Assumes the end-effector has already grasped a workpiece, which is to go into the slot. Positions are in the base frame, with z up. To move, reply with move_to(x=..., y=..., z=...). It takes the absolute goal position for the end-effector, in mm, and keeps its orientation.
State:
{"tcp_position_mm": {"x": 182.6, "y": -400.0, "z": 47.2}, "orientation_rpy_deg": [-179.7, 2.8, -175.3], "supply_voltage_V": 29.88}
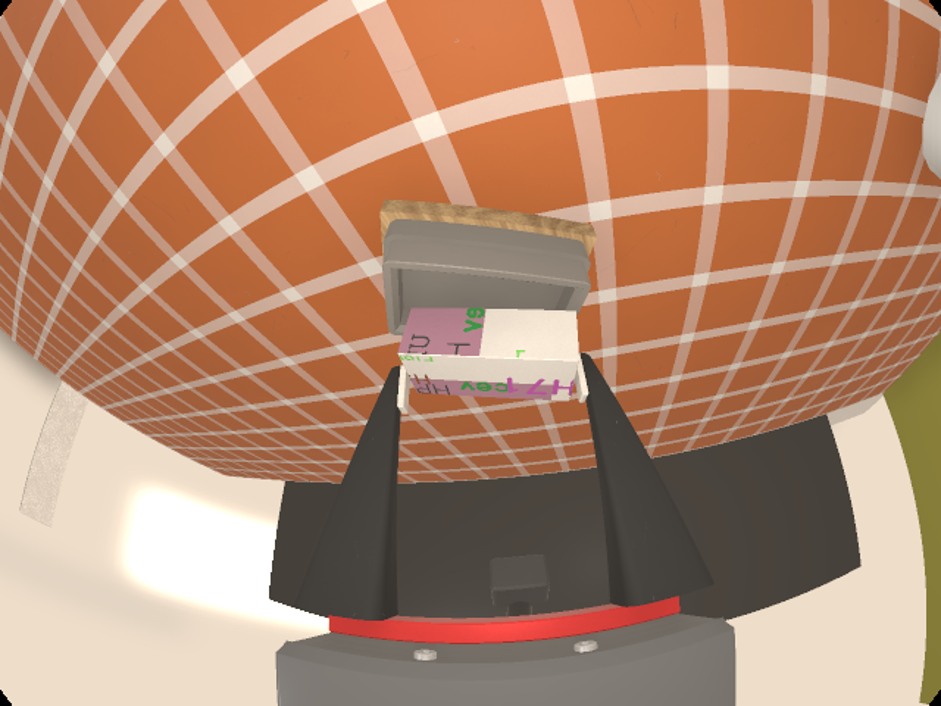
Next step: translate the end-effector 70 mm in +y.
move_to(x=182.6, y=-330.0, z=47.2)

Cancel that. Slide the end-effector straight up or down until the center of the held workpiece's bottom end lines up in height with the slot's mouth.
move_to(x=182.6, y=-400.0, z=42.7)
